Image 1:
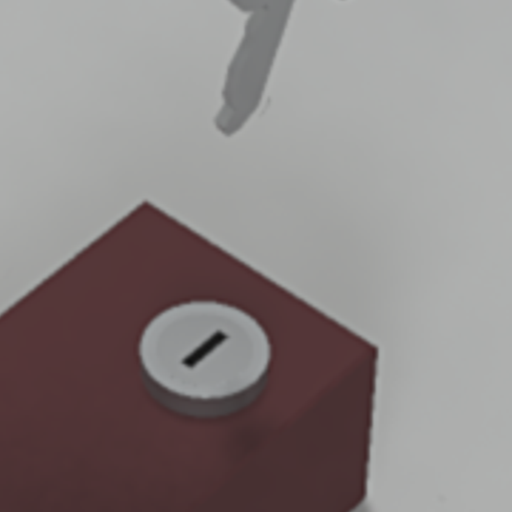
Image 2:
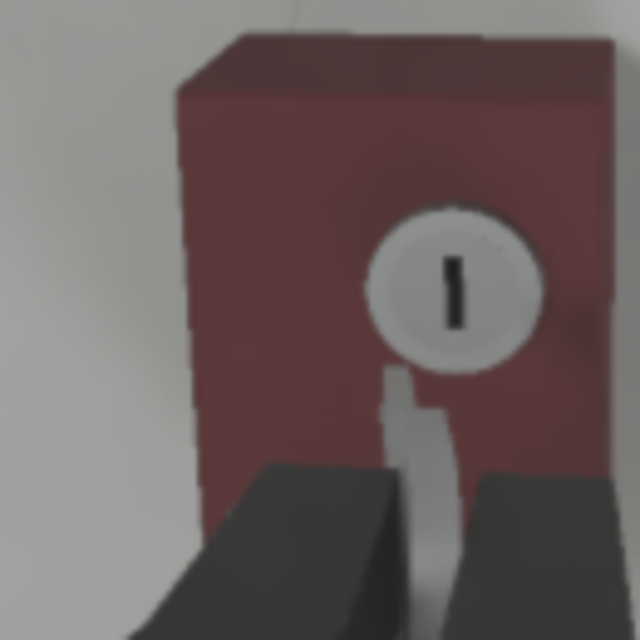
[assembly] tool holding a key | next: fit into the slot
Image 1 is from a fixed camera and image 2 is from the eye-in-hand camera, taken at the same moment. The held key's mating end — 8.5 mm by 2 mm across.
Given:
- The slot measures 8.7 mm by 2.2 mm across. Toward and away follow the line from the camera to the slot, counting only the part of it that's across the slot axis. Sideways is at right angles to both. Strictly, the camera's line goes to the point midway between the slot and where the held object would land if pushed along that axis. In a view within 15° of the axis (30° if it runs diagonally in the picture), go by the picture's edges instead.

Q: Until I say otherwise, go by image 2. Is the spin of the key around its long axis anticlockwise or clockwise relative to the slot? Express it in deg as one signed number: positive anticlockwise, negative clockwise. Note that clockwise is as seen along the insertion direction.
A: -2
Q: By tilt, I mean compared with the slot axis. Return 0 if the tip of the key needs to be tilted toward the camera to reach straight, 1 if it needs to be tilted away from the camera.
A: 0
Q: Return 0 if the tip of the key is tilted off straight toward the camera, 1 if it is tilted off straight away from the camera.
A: 1
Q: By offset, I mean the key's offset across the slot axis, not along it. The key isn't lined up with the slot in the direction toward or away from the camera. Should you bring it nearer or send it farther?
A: Farther
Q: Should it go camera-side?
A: No.
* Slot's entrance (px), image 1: (204, 349)
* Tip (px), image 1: (228, 128)
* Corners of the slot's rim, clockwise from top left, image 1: (180, 361), (218, 329), (229, 337), (191, 369)
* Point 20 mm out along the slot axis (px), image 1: (208, 254)
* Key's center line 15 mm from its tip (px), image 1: (252, 57)
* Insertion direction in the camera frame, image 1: [0.00, 0.78, 0.62]
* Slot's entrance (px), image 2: (454, 292)
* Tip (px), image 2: (394, 403)
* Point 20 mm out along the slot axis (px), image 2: (430, 356)
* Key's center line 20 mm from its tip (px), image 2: (406, 483)
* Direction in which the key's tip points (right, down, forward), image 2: [-0.25, -0.21, 0.94]
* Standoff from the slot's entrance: 42.1 mm
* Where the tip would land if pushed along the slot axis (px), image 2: (451, 258)
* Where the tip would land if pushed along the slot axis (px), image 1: (220, 334)
